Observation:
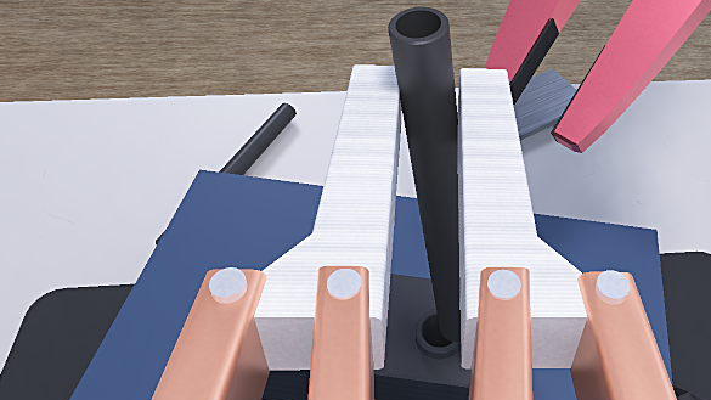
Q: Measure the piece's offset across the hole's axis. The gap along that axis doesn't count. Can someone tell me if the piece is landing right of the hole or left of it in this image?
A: It's landing right of it.

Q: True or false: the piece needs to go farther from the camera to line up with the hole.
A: True

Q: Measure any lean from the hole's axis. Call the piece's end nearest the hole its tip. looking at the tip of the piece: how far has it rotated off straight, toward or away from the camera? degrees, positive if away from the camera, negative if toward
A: +2.1°

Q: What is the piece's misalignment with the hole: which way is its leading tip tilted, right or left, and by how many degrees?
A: Right, 6.3 degrees

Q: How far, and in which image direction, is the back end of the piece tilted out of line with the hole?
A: 6.3° to the left

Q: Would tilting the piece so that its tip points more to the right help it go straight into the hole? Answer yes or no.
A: no
